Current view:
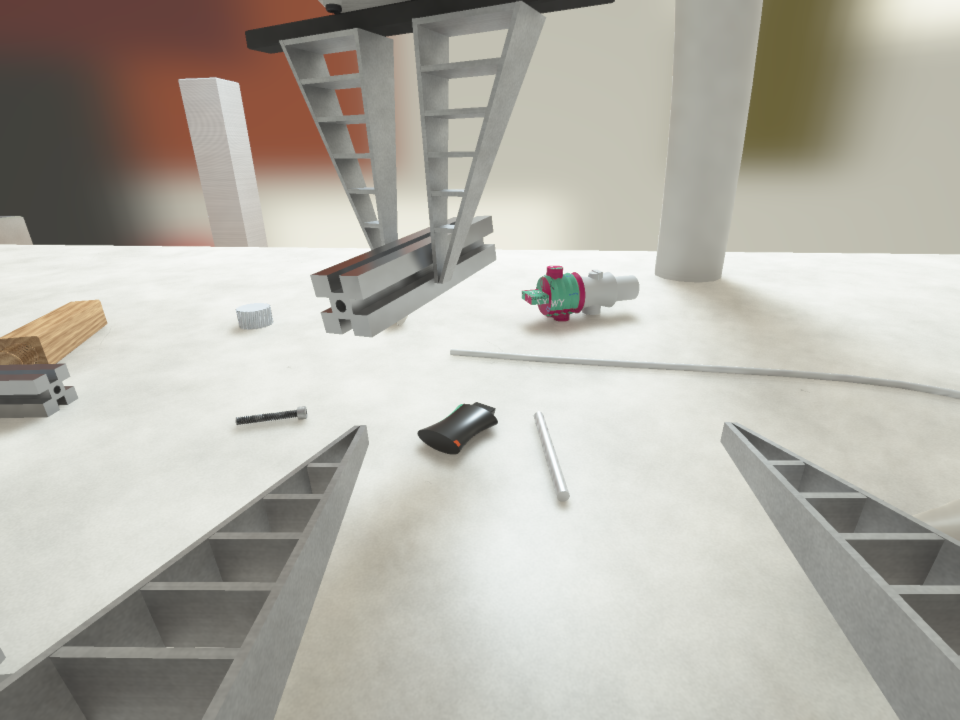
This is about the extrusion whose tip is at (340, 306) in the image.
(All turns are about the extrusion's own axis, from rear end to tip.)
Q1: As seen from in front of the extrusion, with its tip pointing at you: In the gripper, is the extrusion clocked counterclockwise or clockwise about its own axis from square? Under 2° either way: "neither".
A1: counterclockwise
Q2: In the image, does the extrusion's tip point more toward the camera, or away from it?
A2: toward
